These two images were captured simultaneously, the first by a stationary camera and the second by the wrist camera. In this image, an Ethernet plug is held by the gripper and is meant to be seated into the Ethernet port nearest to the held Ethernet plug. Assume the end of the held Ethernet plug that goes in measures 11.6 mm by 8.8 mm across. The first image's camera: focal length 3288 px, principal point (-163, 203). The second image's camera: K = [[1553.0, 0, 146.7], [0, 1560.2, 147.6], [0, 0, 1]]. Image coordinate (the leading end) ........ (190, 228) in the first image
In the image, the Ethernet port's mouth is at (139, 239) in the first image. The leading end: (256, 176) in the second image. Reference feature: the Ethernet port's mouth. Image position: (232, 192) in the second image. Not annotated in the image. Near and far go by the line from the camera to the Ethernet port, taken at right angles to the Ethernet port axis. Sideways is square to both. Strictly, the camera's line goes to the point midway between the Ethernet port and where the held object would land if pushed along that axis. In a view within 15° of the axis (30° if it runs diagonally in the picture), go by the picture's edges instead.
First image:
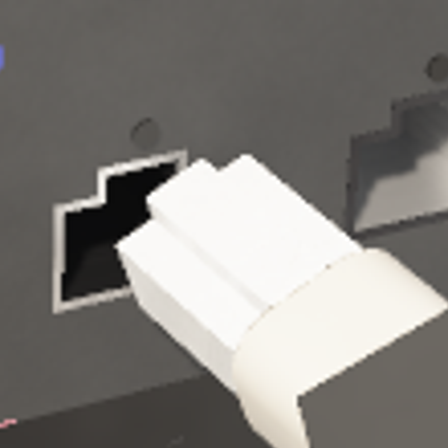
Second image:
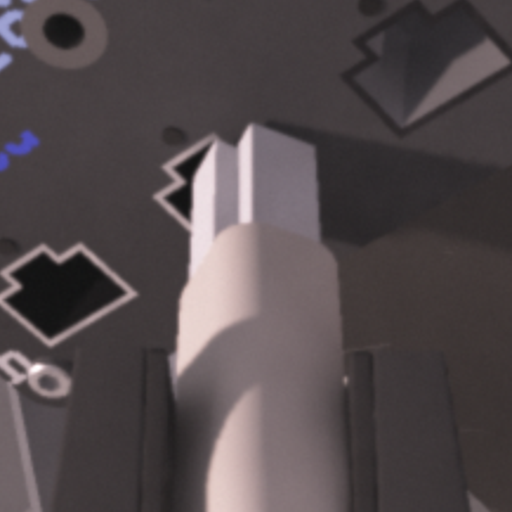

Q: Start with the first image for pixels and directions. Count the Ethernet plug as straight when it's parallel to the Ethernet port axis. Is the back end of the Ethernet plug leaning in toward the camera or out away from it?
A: away
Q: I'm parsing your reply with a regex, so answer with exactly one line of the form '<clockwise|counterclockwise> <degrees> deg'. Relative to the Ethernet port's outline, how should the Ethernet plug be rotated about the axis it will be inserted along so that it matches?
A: clockwise 23 deg
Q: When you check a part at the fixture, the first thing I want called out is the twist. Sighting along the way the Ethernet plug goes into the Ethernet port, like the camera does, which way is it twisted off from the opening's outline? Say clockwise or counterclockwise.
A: counterclockwise
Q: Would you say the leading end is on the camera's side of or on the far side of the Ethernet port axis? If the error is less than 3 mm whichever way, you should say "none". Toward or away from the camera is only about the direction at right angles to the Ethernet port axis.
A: none
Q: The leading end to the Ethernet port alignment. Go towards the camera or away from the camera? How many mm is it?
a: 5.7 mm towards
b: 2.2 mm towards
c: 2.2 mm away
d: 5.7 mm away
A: b
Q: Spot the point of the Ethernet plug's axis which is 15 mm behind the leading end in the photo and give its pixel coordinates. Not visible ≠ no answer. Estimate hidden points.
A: (316, 337)
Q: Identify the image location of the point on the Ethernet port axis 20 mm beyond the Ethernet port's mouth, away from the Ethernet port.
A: (285, 375)
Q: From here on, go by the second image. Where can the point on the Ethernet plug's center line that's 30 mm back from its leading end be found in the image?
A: (258, 408)
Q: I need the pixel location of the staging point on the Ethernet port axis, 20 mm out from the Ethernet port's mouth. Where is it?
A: (202, 335)
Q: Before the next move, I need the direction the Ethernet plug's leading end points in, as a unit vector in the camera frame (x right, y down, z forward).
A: [0.05, -0.61, 0.79]
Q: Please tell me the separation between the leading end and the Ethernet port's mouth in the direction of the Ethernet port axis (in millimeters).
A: 0.7 mm
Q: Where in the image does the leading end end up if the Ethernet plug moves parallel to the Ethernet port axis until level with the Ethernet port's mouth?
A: (257, 171)
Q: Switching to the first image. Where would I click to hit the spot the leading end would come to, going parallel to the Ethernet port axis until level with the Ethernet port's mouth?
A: (185, 223)
